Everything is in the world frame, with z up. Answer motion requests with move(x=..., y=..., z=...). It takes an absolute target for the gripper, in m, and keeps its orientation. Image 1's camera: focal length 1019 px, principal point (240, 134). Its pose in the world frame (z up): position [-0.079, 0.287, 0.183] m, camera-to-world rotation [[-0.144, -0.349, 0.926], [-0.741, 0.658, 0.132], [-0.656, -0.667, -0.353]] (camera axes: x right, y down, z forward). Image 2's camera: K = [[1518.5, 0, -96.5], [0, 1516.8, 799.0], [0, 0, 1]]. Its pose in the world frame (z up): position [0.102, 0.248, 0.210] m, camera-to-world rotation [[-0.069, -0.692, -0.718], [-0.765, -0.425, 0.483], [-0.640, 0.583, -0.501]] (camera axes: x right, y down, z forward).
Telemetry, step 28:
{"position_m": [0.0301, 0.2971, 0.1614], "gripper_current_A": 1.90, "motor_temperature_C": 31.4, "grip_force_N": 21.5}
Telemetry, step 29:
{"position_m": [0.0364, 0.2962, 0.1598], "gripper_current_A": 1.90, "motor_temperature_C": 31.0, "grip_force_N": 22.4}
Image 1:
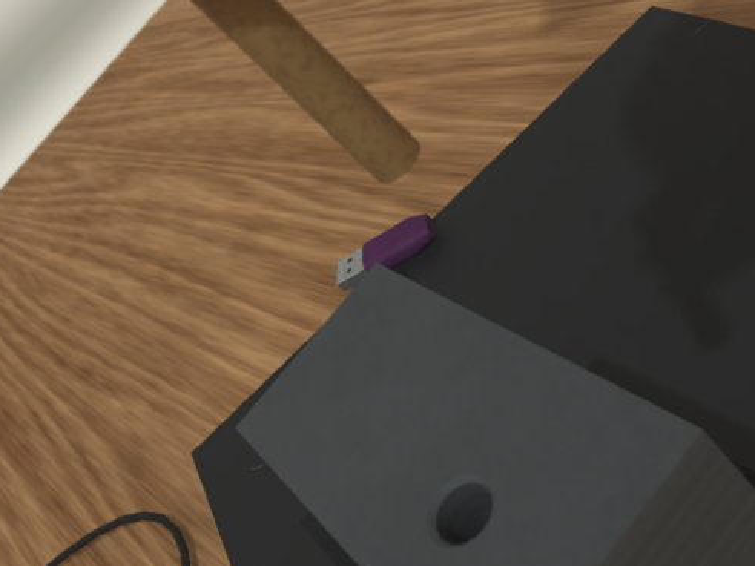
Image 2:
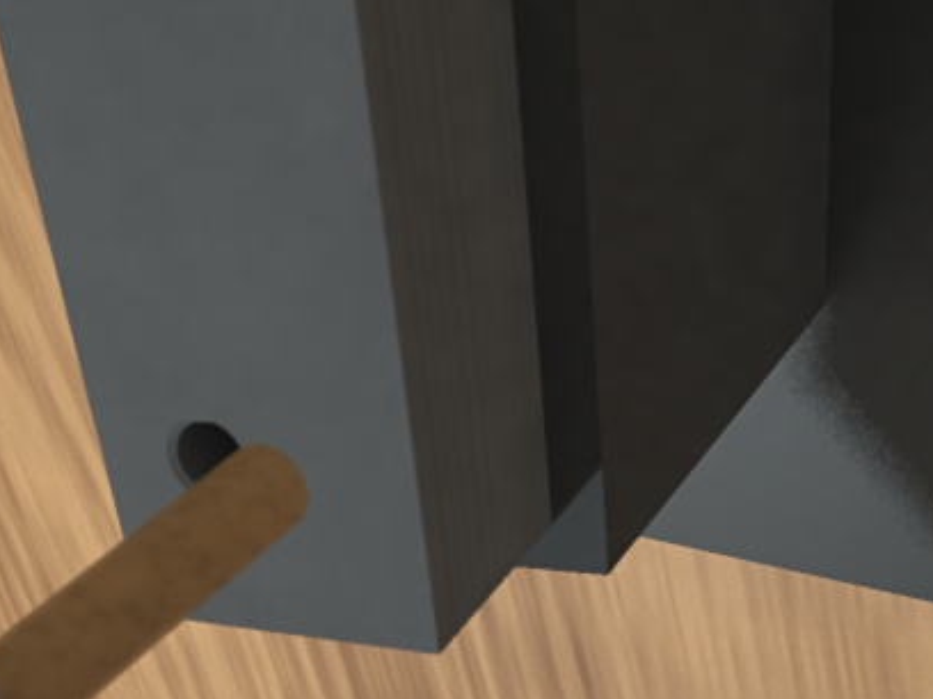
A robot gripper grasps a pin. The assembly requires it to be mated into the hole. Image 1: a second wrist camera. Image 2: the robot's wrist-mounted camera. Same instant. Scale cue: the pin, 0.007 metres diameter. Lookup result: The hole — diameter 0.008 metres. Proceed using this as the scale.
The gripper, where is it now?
[0.0364, 0.2962, 0.1598]

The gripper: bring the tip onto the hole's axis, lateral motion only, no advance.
move(x=0.0146, y=0.3177, z=0.1598)

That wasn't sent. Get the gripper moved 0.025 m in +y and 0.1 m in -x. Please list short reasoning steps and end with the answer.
Now at [0.0364, 0.2962, 0.1598]
Move by [-0.1000, 0.0250, 0.0000]
x: 0.0364 - 0.1000 = -0.0636
y: 0.2962 + 0.0250 = 0.3212
z: 0.1598 + 0.0000 = 0.1598
Answer: move(x=-0.0636, y=0.3212, z=0.1598)
